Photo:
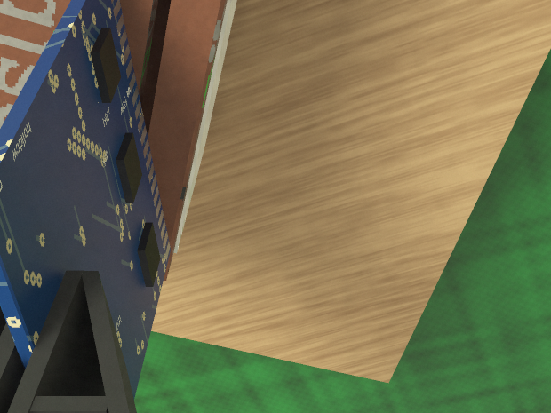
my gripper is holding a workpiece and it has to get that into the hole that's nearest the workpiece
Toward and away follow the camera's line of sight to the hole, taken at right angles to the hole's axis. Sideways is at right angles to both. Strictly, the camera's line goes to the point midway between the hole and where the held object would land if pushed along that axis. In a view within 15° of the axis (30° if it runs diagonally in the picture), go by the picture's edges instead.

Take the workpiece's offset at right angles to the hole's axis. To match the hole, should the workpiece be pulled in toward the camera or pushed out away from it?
Pushed out

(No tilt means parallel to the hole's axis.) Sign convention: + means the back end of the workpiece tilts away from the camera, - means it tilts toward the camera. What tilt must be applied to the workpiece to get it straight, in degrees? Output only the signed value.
+2

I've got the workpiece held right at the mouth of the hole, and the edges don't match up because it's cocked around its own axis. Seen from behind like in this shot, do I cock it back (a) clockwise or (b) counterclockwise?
a

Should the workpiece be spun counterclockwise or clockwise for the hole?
Clockwise

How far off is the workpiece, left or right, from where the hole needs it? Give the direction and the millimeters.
0.7 mm left
